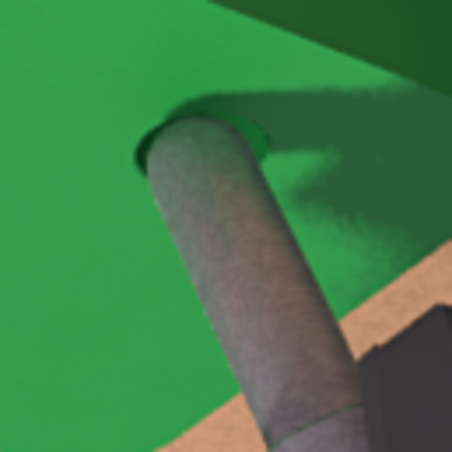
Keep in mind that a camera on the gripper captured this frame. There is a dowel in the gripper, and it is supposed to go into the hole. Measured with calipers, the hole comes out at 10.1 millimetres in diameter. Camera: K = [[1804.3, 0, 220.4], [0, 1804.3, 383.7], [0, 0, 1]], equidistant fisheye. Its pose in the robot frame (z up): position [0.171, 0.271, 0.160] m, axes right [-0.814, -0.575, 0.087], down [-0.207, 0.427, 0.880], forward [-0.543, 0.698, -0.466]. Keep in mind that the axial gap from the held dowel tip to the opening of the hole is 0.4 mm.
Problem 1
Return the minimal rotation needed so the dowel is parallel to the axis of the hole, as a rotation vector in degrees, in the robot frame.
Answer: [-11, 12, 0]
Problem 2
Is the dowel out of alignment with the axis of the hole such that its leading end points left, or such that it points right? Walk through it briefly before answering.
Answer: Leading end at (182, 130)
20 mm back along its center line: (285, 348)
If it were straight, that would be at (204, 369)
The difference has a component of 82.7 px right
At about 14.77 px/mm, that's 82.7 / 14.77 = 5.6 mm
Its rear end leans asin(5.6 / 20) = 16° that way, so its leading end points left
=> left
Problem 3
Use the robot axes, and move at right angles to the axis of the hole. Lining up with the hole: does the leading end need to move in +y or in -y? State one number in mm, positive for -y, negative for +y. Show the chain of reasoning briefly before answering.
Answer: Move right ≈ 1.4 mm, along [-0.79, -0.61, 0.00]
Move away from the camera ≈ 3.8 mm, along [-0.61, 0.79, 0.00]
y: 1.4 × -0.61 + 3.8 × 0.79 = 2.1 mm
=> -2.1
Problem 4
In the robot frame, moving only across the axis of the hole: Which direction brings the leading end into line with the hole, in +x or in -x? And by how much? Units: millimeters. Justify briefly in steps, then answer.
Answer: Move right ≈ 1.4 mm, along [-0.79, -0.61, 0.00]
Move away from the camera ≈ 3.8 mm, along [-0.61, 0.79, 0.00]
x: 1.4 × -0.79 + 3.8 × -0.61 = -3.4 mm
=> -x, 3.4 mm
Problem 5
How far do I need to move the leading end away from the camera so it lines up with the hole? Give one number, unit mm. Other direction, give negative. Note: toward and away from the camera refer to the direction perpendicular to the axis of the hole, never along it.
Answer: 3.8
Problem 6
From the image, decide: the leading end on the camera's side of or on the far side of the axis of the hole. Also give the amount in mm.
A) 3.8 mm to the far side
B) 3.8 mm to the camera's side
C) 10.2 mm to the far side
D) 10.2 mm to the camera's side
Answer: B
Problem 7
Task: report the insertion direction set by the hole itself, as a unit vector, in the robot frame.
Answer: [0.00, 0.00, -1.00]
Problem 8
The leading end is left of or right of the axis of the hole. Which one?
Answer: left
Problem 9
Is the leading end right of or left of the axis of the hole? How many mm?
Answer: left, 1.4 mm
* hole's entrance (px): (202, 154)
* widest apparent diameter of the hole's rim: 133 px
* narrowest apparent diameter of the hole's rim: 76 px
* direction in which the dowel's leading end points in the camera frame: [-0.36, -0.81, 0.46]
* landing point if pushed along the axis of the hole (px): (181, 126)
